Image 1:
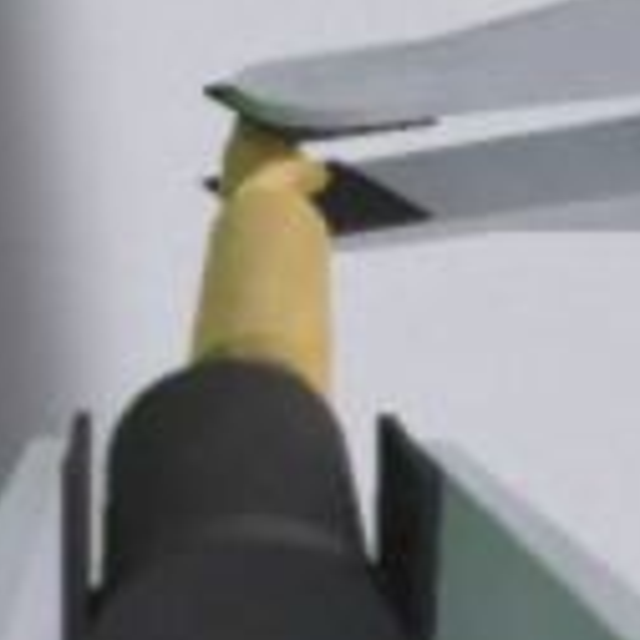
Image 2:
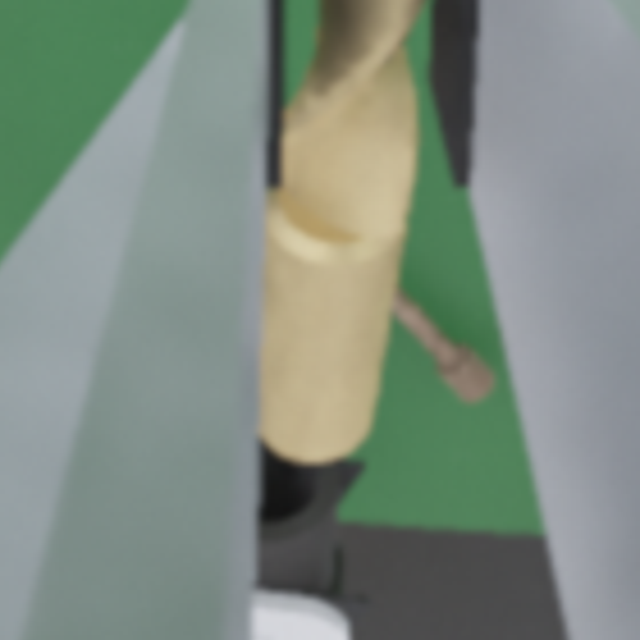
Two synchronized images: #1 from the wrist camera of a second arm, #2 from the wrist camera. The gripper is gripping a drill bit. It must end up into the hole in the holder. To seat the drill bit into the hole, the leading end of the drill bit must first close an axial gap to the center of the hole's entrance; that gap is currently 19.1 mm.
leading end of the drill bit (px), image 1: (256, 408)
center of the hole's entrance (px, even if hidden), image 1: (227, 468)
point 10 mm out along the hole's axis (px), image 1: (222, 405)
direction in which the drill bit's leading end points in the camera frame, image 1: [-0.10, 0.42, -0.90]
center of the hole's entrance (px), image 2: (264, 477)
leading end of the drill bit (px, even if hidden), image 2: (311, 414)
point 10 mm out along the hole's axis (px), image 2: (265, 432)
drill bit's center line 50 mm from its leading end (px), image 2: (343, 128)
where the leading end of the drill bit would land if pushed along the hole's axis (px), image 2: (307, 501)
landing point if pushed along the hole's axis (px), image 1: (270, 526)
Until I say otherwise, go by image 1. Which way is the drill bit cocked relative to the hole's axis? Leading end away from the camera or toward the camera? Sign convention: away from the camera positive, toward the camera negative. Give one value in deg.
-2.1
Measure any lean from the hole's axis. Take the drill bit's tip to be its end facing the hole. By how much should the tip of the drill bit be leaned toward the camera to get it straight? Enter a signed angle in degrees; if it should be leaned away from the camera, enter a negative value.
-2.1°
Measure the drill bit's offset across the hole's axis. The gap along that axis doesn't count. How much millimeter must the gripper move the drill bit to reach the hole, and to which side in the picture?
3 mm to the left
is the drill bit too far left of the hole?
no
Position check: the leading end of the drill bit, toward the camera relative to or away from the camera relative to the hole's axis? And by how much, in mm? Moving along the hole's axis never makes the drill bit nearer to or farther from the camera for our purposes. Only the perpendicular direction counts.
away, 5 mm
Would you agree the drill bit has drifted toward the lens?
No
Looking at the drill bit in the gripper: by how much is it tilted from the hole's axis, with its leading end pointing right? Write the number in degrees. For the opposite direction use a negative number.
-4.8
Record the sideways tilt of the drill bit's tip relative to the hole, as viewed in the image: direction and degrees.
Left, 4.8°
